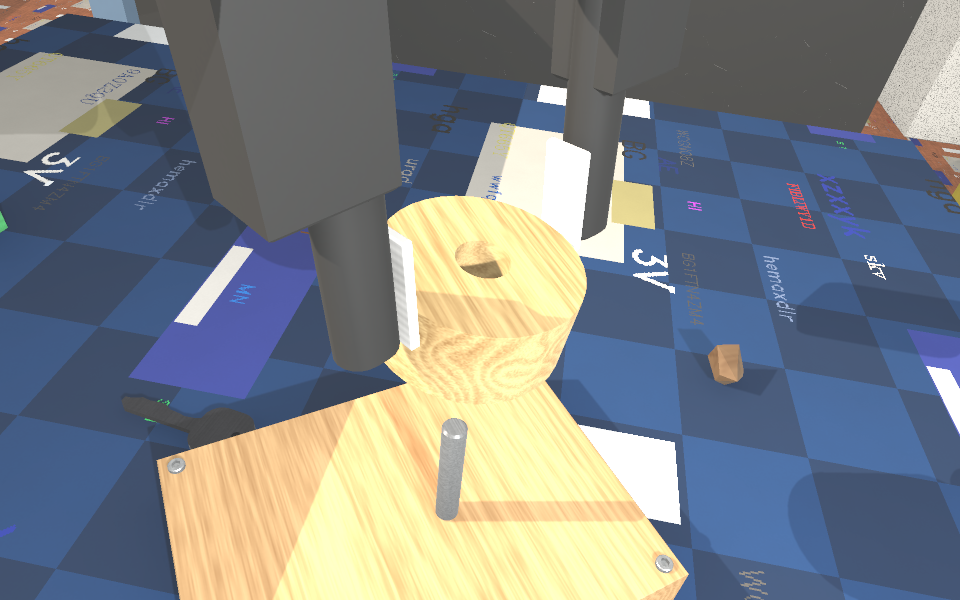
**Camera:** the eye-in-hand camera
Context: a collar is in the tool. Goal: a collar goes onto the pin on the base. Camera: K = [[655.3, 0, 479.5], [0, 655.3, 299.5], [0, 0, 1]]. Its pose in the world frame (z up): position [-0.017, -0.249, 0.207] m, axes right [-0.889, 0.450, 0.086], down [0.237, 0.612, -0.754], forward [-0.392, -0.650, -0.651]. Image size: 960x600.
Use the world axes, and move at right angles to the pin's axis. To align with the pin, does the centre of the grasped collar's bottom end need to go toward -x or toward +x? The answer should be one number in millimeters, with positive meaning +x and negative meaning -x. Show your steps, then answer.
Move to the right ≈ -0.2 mm, along [-0.87, 0.50, 0.00]
Move away from the viewer ≈ -2.9 mm, along [-0.50, -0.87, 0.00]
x: -0.2 × -0.87 + -2.9 × -0.5 = 1.6 mm
Answer: 1.6
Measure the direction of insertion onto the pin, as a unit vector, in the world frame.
[0.00, 0.00, -1.00]
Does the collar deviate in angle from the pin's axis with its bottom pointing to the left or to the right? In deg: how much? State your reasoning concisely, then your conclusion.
Bottom at [465, 326]
20 mm back along its center line: [481, 264]
If it were straight, that would be at [472, 261]
The difference has a component of 10.0 px to the right
At about 4.48 px/mm, that's 10.0 / 4.48 = 2.2 mm
Its rear end leans asin(2.2 / 20) = 6° that way, so its bottom points to the left
Answer: left, 6 degrees
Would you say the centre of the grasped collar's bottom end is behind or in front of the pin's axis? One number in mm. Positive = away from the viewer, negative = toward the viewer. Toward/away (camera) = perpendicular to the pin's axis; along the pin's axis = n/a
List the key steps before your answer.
Bottom at [465, 326], pin at [454, 426]
Gap along the axis ≈ 35.2 mm
Pushed straight on, it lands at [456, 418]
Its miss has a component of 8.4 px away from the viewer
Scale that way ≈ 2.87 px/mm
Offset = 8.4 / 2.87 = 2.9 mm
Answer: 2.9
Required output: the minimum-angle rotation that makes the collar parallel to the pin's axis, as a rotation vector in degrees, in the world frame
[5, 5, 0]
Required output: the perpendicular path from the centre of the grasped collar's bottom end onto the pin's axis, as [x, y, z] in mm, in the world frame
[1.6, 2.4, 0.0]
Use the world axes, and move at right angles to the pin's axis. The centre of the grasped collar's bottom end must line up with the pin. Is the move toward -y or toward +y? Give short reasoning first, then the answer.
Move to the right ≈ -0.2 mm, along [-0.87, 0.50, 0.00]
Move away from the viewer ≈ -2.9 mm, along [-0.50, -0.87, 0.00]
y: -0.2 × 0.5 + -2.9 × -0.87 = 2.4 mm
Answer: +y
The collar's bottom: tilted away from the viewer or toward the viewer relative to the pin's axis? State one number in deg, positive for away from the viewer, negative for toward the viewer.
2
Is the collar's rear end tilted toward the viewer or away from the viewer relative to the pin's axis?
toward
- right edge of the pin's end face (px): [465, 427]
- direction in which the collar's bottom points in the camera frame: [-0.19, 0.71, 0.67]
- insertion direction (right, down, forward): [-0.09, 0.75, 0.65]
